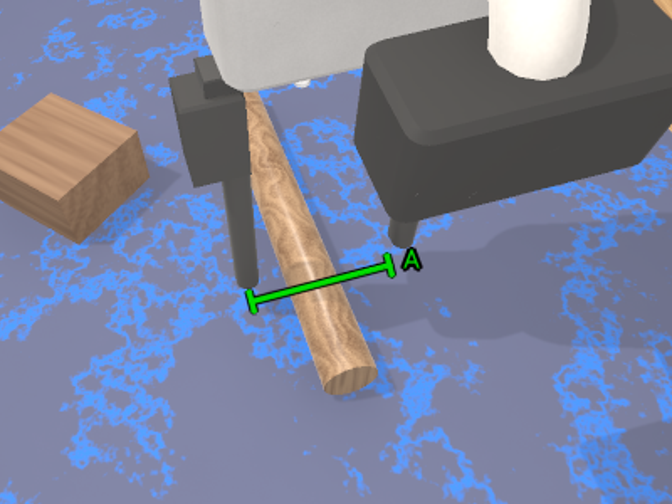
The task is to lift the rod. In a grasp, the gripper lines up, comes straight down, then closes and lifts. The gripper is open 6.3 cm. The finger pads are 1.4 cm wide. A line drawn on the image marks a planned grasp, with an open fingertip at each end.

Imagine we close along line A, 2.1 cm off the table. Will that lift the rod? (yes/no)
no
